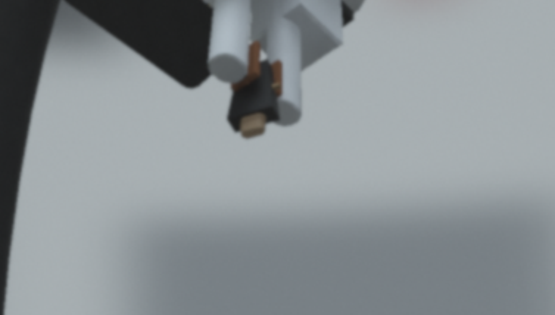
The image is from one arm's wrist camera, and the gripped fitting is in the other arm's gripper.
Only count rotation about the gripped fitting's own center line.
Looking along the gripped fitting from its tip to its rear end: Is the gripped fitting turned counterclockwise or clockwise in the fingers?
Clockwise
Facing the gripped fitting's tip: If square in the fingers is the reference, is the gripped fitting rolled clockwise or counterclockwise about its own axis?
Clockwise
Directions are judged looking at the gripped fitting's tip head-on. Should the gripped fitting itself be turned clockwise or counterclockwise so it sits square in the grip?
Counterclockwise
